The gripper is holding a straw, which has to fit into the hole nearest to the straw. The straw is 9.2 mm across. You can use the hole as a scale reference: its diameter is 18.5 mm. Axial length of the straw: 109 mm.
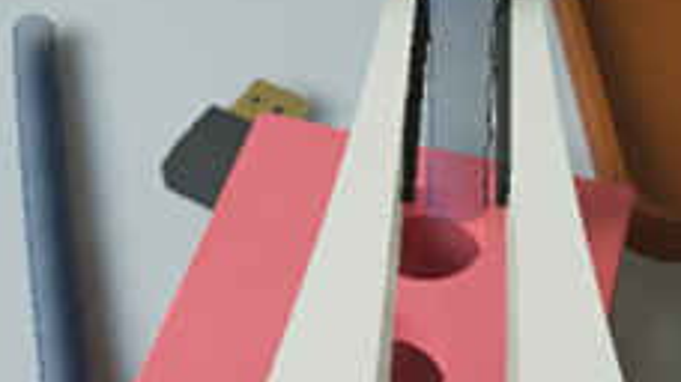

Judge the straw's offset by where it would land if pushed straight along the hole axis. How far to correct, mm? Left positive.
4.5 mm

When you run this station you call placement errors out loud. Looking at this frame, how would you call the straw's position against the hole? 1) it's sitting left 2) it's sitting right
2

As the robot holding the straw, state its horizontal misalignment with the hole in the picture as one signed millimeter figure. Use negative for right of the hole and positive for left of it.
-4.5 mm

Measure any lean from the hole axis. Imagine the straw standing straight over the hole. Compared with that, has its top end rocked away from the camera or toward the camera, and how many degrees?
Away from the camera, 15 degrees.

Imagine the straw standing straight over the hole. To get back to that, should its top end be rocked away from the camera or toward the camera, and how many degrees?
Toward the camera, 15 degrees.

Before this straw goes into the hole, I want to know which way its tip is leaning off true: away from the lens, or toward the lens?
Toward the lens

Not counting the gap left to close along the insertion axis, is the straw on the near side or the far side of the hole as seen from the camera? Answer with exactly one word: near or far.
near
